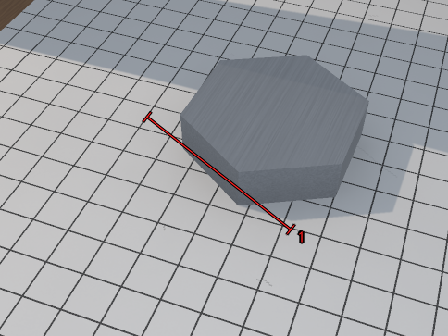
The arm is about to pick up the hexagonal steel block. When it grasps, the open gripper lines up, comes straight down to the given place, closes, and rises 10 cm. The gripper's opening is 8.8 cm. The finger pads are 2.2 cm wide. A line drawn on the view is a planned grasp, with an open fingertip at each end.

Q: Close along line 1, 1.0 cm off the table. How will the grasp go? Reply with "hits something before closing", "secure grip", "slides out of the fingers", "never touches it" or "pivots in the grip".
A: slides out of the fingers
